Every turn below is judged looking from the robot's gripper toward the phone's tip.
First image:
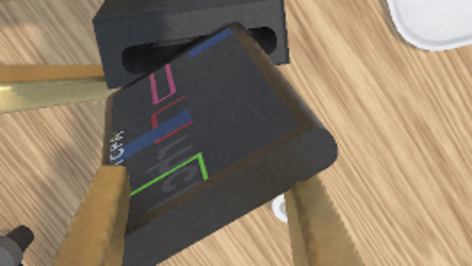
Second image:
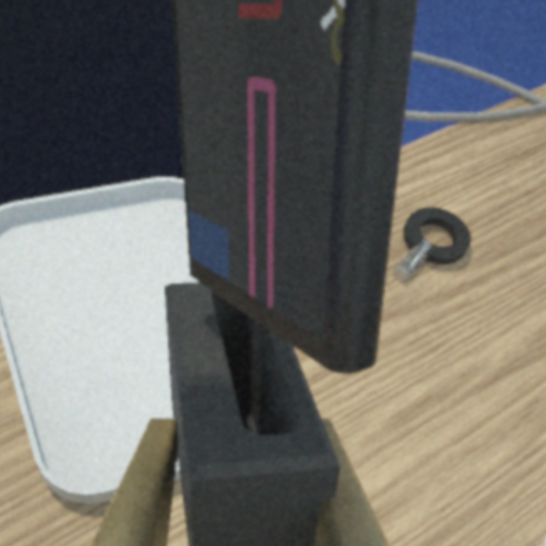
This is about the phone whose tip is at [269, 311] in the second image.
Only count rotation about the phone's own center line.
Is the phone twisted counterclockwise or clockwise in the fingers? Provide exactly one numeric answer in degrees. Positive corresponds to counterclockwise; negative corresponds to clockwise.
29
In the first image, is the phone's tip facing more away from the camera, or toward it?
Away
